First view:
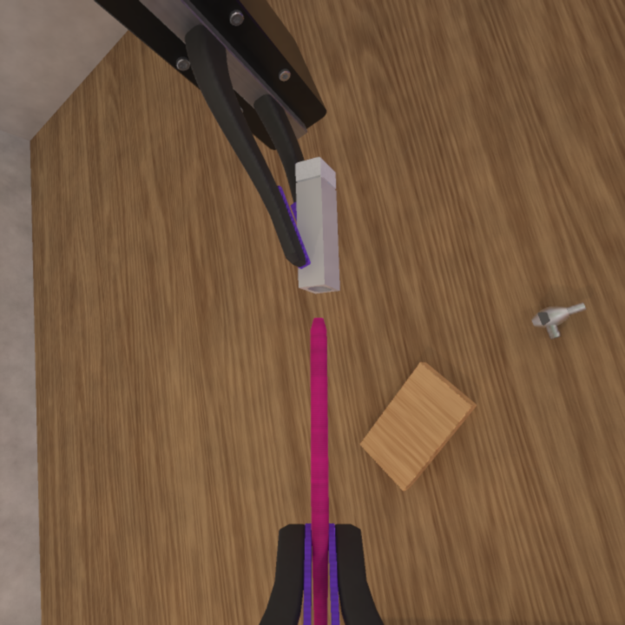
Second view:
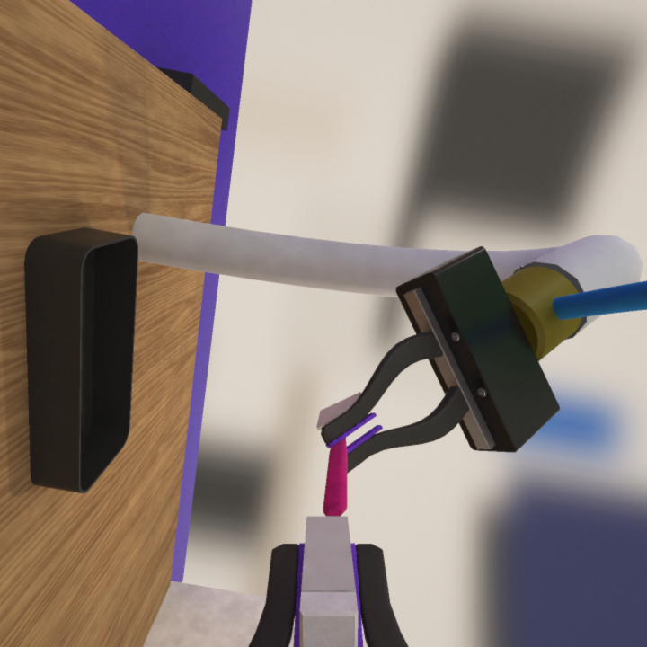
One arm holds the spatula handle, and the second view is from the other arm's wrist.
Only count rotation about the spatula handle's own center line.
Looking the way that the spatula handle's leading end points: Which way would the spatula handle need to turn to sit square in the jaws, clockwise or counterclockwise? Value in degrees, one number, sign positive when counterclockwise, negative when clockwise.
0
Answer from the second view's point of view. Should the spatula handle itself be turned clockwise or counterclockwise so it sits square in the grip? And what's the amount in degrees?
0°
